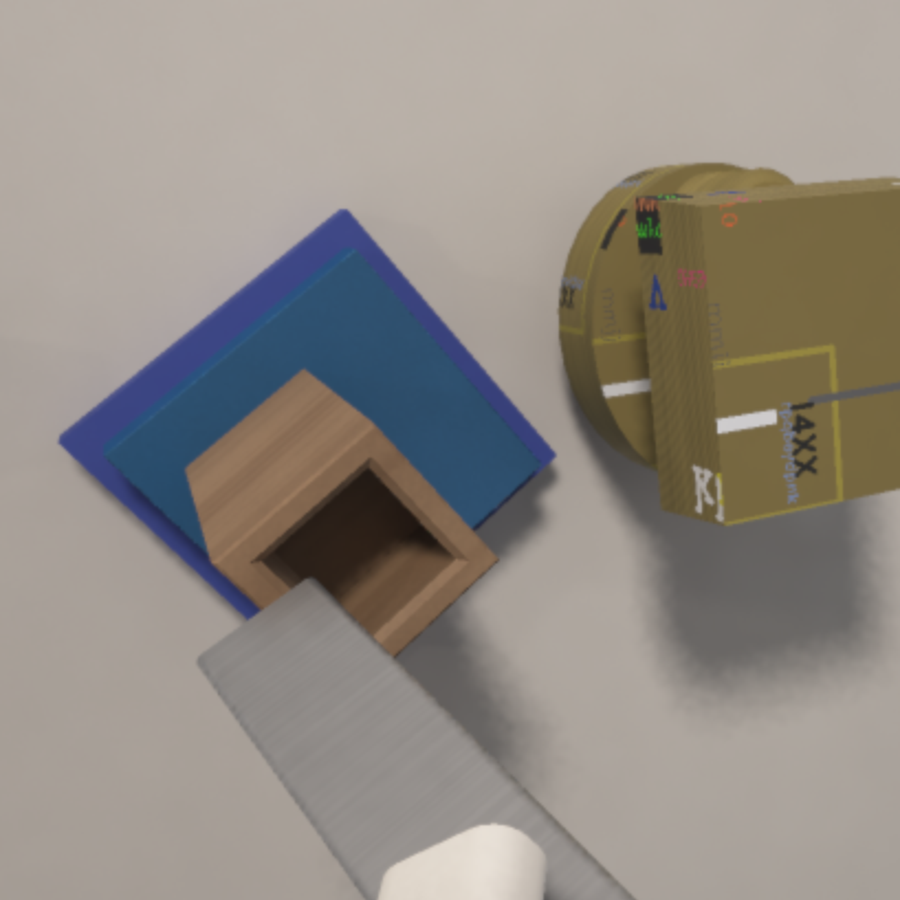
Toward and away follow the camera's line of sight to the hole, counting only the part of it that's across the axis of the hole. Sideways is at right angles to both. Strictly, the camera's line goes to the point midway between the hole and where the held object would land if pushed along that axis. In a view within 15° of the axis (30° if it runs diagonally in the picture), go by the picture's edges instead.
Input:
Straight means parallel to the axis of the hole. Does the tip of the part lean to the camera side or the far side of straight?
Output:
It leans to the camera side, by 14.1°.
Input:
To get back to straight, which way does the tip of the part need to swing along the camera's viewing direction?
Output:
Away from the camera
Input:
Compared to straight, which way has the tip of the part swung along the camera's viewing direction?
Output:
Toward the camera
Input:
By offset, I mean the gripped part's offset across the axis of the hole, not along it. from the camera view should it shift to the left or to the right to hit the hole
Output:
to the right
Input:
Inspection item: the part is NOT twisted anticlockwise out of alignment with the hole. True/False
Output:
True
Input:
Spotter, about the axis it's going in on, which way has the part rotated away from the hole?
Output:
Clockwise
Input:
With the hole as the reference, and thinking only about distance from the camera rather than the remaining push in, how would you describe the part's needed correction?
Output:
Closer to the camera
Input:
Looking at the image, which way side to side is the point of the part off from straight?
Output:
Left
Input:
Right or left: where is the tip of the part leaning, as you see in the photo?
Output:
left
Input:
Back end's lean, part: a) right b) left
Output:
a
